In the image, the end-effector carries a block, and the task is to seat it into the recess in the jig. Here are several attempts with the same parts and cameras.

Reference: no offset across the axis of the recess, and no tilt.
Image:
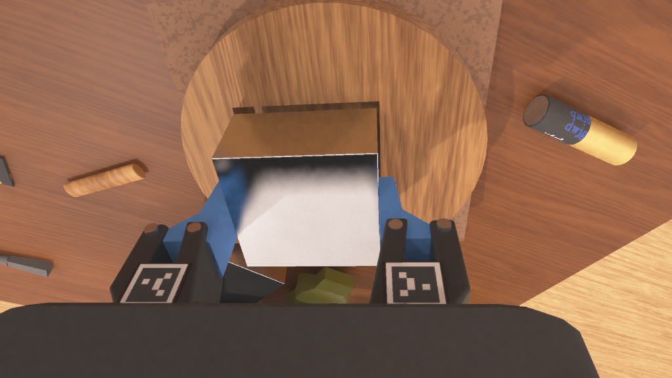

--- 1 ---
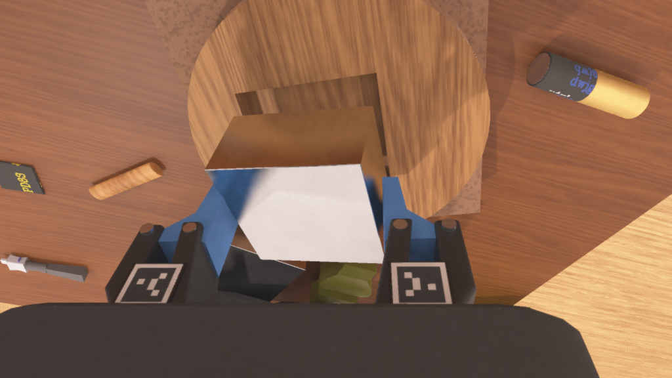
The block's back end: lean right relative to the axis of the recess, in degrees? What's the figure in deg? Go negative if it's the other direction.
-6
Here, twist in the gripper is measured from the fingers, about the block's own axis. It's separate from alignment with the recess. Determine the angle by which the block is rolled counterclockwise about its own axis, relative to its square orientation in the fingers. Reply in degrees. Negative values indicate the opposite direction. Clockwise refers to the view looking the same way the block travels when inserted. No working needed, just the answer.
8
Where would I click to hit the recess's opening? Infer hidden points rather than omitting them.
[318, 144]
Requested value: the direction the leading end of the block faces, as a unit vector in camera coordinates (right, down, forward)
[0.18, -0.74, 0.65]

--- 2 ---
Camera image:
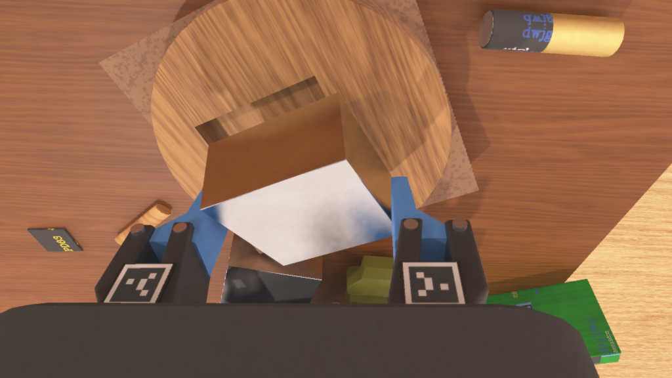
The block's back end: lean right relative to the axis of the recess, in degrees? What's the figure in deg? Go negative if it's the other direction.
11
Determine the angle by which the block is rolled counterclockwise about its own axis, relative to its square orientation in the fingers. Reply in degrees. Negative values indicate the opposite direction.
20
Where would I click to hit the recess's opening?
[286, 156]
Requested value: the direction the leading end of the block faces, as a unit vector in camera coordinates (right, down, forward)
[-0.07, -0.82, 0.57]

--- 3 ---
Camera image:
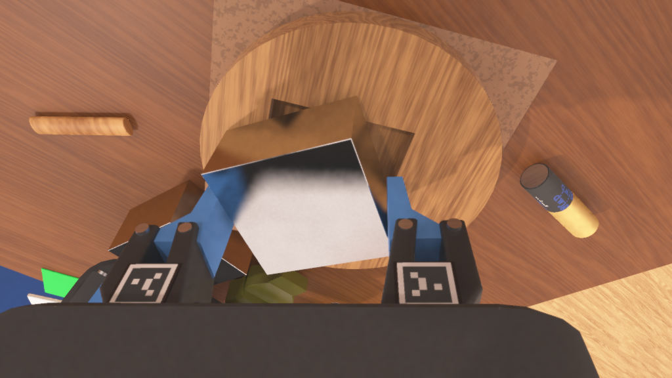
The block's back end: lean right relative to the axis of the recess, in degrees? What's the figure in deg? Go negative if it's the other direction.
-2
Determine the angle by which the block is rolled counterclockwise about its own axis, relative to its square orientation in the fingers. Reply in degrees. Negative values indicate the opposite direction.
14
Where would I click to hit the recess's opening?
[328, 172]
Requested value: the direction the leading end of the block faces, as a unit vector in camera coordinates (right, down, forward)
[0.10, -0.63, 0.77]

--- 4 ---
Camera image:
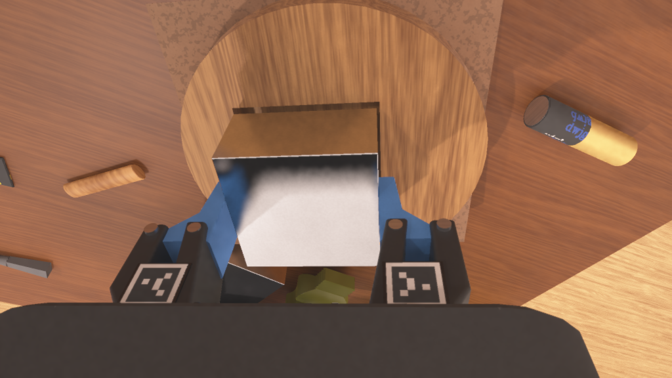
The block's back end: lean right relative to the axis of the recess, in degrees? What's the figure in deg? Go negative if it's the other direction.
0
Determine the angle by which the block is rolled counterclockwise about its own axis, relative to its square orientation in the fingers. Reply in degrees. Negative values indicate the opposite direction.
0
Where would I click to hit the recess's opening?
[313, 165]
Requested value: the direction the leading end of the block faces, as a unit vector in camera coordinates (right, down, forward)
[0.06, -0.64, 0.77]

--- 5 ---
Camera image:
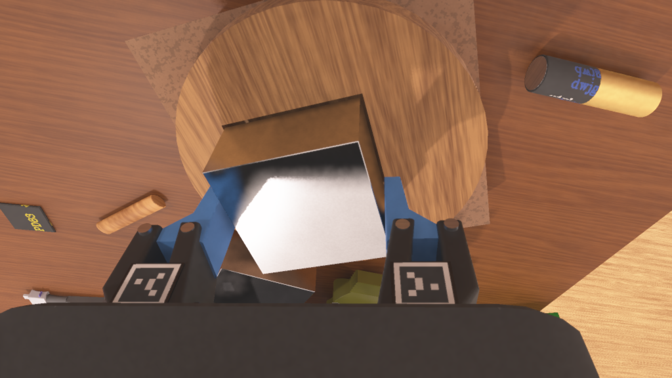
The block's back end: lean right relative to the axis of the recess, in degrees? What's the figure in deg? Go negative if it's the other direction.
0
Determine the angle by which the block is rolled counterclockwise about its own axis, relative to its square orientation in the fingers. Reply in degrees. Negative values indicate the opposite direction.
11
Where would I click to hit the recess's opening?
[312, 168]
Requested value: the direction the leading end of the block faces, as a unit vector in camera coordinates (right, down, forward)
[0.06, -0.64, 0.77]

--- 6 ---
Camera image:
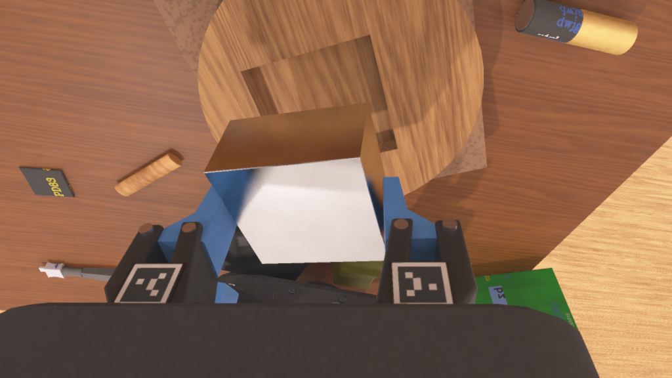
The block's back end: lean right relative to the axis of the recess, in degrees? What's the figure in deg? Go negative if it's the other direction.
-6
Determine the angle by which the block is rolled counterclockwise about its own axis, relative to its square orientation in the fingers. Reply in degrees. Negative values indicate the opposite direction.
9
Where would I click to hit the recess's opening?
[323, 112]
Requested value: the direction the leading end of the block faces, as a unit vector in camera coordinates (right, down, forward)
[0.14, -0.72, 0.68]
